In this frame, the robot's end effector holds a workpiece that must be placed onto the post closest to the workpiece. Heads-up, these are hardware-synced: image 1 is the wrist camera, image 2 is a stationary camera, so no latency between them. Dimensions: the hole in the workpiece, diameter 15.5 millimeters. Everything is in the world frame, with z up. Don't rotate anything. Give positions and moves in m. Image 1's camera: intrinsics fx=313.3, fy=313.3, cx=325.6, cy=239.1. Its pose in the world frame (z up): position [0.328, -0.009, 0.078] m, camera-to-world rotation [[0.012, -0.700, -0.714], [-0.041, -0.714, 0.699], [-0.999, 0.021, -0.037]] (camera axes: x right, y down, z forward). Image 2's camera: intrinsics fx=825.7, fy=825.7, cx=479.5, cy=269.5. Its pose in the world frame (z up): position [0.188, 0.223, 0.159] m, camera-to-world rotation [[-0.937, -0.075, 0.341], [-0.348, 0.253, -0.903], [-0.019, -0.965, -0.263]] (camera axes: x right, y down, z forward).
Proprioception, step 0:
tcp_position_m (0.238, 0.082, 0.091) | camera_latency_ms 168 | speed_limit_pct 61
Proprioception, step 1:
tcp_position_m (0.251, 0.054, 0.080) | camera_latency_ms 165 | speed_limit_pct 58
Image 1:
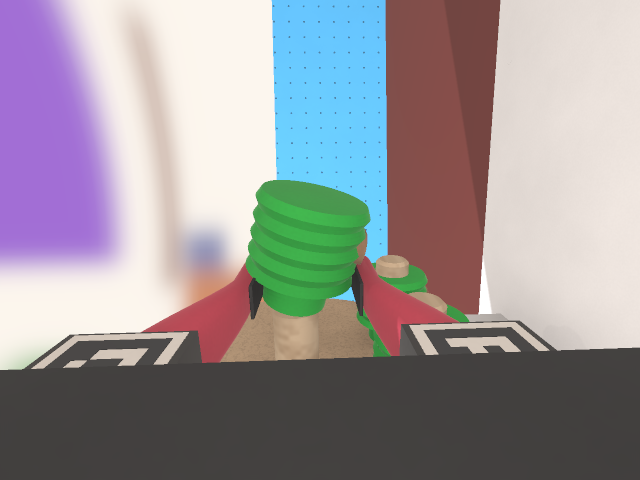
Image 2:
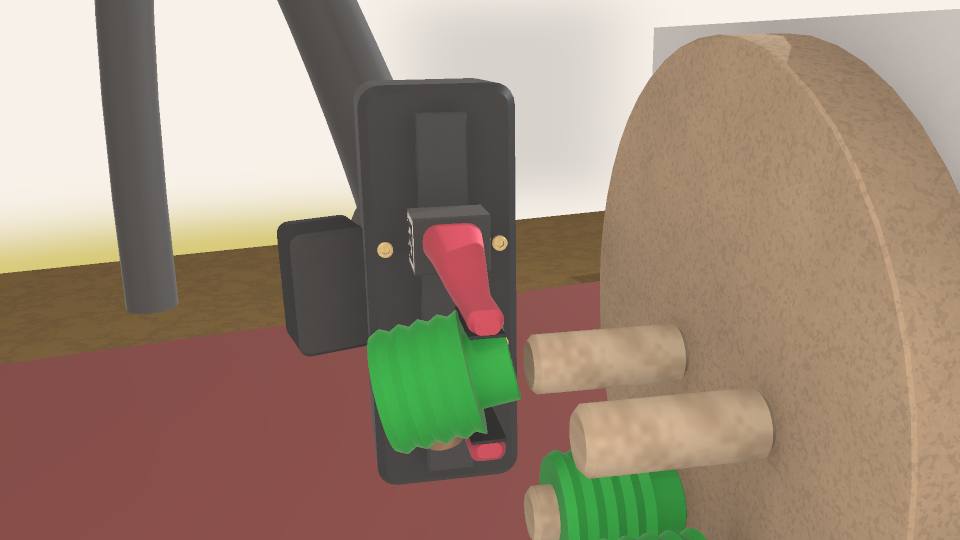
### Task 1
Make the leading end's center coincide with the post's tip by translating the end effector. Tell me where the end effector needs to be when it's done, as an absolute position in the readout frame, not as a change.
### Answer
(0.246, 0.055, 0.080)
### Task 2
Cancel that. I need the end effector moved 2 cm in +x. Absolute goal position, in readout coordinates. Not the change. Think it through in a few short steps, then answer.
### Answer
Now at (0.251, 0.054, 0.080)
Move by (0.020, 0.000, 0.000)
x: 0.251 + 0.020 = 0.271
y: 0.054 + 0.000 = 0.054
z: 0.080 + 0.000 = 0.080
Answer: (0.271, 0.054, 0.080)
